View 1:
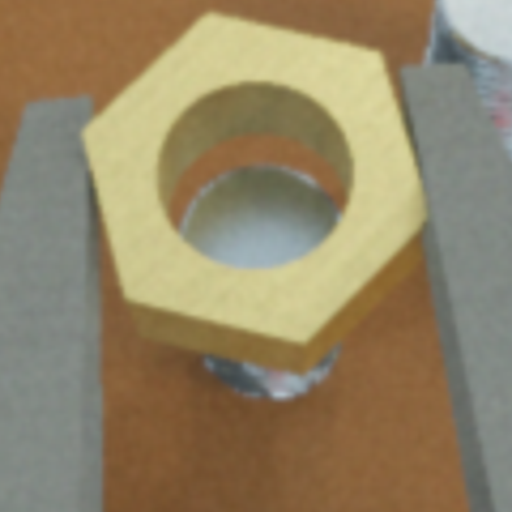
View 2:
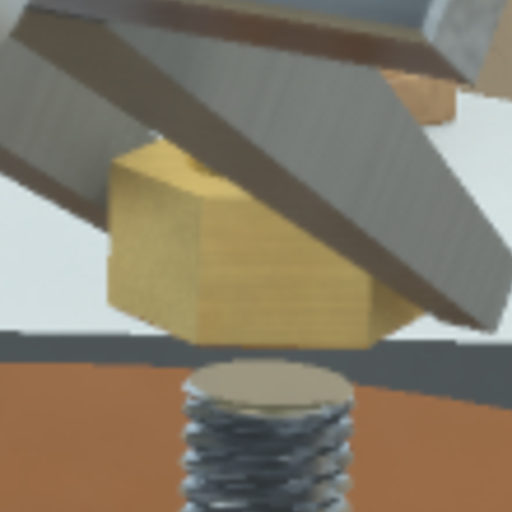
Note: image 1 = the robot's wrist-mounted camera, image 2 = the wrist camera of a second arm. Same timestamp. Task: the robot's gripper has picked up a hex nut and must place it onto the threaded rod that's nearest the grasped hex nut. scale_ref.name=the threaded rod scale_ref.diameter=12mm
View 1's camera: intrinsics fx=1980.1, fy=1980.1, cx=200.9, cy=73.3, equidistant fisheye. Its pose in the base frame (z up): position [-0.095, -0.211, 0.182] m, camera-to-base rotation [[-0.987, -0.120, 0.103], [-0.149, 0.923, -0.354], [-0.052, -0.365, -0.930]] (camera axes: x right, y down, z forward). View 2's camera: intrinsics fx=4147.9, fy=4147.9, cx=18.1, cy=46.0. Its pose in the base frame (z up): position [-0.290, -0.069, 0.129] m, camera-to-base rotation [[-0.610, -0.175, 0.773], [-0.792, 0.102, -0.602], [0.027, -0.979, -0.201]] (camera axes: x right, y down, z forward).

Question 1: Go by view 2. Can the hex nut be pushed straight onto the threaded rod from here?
Yes. It's lined up and straight, so guide it straight on.

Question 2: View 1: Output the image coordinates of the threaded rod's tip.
(262, 242)

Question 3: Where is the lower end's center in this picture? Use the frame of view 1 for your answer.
(259, 221)

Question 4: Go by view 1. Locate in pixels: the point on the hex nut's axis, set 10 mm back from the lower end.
(255, 174)

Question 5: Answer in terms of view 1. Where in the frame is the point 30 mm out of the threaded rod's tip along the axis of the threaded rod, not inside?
(249, 85)

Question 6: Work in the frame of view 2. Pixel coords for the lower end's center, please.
(271, 310)

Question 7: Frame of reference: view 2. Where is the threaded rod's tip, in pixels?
(269, 382)

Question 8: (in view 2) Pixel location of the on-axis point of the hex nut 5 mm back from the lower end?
(273, 238)

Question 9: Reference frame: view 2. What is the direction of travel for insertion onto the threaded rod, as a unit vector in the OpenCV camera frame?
[-0.03, 0.98, 0.20]

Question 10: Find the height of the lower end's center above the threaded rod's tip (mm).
5 mm

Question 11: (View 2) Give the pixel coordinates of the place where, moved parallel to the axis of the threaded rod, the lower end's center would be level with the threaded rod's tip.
(268, 382)

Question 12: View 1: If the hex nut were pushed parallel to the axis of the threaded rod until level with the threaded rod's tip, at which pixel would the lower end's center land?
(261, 242)
